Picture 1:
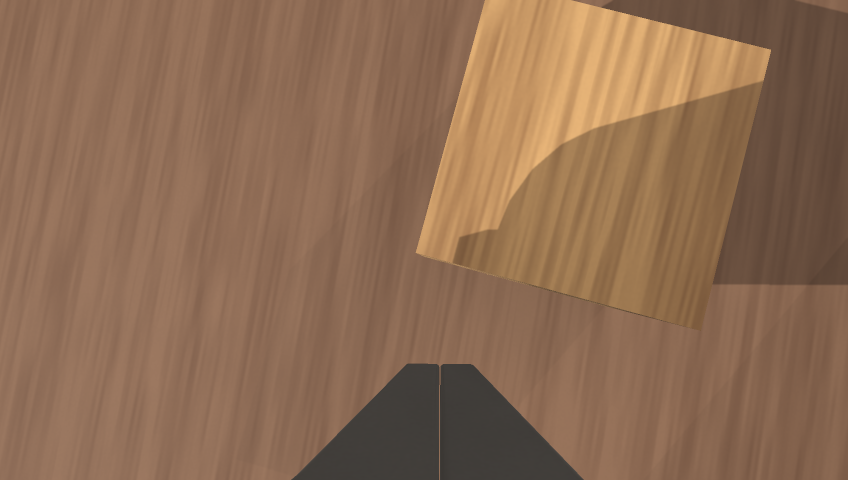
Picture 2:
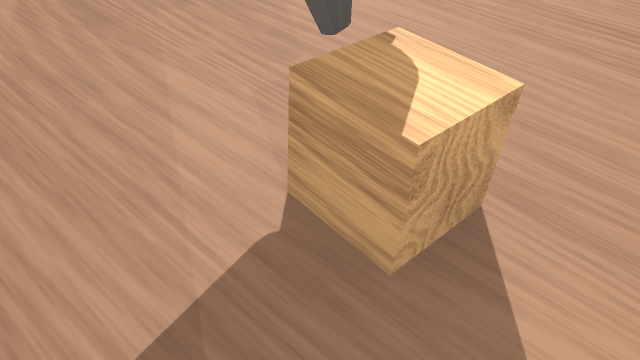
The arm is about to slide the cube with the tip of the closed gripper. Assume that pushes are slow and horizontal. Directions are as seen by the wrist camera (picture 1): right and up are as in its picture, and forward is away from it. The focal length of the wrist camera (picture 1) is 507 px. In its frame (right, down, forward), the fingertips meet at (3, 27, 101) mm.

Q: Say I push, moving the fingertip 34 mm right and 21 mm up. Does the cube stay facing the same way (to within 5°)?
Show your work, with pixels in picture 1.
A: The push goes from (439, 376) to (609, 268).
In picture 1, it goes mostly right.
The center of mass is at (559, 176). Projected to the push's height, it's at (582, 159).
The push's line passes below the center of mass.
Pushing right, below the center of mass, turns it counterclockwise.
Answer: No

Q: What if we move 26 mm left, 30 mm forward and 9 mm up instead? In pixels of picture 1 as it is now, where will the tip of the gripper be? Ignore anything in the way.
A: (337, 310)

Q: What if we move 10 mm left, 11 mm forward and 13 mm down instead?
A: (393, 423)

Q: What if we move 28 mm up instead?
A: (439, 238)

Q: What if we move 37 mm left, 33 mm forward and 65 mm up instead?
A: (295, 96)

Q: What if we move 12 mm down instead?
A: (439, 436)

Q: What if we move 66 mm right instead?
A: (769, 376)

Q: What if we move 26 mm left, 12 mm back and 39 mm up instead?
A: (293, 174)

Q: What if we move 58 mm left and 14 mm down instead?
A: (150, 447)
